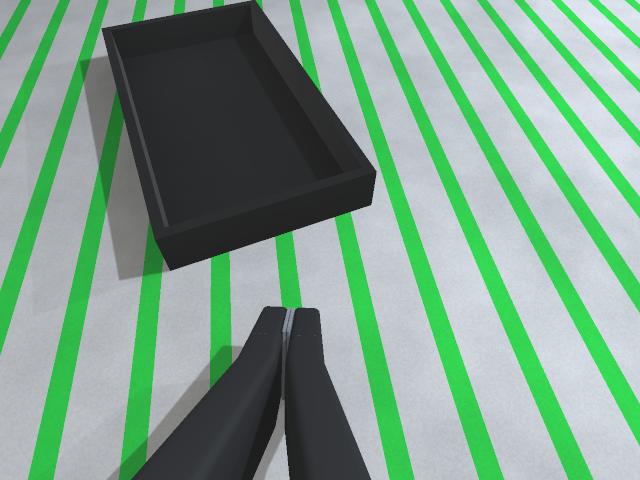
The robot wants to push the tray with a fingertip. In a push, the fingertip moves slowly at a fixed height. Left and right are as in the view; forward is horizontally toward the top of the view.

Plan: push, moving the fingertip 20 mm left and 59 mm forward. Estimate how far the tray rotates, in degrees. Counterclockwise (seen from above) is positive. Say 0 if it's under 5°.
0
